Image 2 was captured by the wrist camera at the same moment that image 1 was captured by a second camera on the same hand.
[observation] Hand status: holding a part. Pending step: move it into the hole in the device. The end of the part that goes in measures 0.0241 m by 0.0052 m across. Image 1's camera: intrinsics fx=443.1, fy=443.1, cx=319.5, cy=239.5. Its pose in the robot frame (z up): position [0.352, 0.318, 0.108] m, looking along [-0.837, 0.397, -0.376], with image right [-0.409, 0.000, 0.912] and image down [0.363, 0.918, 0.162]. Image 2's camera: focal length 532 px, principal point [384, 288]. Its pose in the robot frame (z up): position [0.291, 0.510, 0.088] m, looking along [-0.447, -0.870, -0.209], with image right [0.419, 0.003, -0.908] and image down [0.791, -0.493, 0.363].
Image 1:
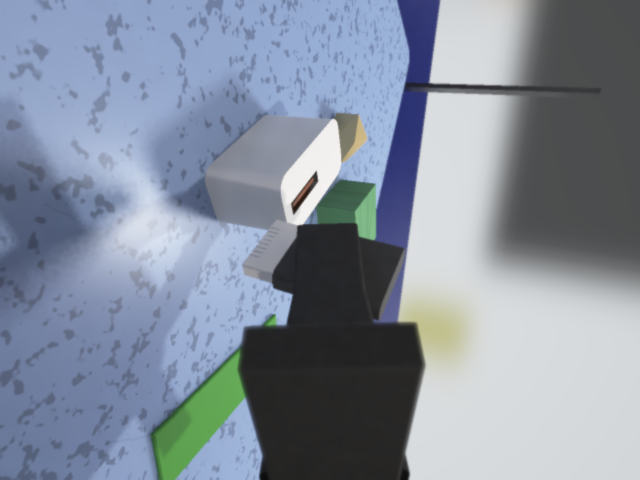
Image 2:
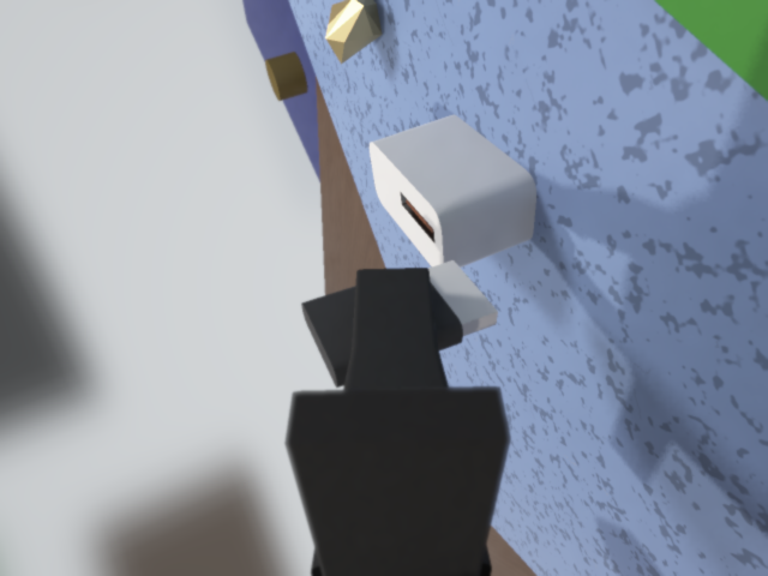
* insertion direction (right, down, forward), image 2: [0.91, -0.36, 0.21]
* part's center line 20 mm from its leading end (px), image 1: [314, 261]
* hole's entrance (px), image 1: [305, 191]
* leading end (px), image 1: [260, 246]
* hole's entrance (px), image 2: [416, 216]

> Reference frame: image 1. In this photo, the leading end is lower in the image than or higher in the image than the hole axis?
lower

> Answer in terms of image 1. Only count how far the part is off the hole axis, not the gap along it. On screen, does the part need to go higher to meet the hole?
Yes
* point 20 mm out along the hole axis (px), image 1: [352, 198]
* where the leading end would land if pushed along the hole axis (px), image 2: [475, 290]
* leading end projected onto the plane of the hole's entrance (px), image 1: [259, 245]
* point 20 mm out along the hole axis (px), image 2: [360, 237]
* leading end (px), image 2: [474, 290]

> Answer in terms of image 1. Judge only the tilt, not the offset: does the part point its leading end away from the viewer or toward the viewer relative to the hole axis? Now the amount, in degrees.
4° toward

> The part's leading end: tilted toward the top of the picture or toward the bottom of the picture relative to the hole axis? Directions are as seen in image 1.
up

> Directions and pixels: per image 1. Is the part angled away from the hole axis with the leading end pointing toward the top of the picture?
yes
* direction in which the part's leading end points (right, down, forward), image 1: [-0.92, -0.24, 0.31]
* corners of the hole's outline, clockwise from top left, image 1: [316, 169], [318, 181], [293, 215], [290, 203]
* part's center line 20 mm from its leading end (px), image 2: [410, 312]

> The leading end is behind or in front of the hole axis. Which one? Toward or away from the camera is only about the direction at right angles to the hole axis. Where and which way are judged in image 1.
in front

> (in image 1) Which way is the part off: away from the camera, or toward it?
toward
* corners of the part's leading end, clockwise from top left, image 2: [453, 259], [498, 311], [496, 325], [452, 272]

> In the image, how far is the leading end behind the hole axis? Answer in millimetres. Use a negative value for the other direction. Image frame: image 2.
-25

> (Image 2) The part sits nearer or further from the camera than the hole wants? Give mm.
Nearer, 25 mm.
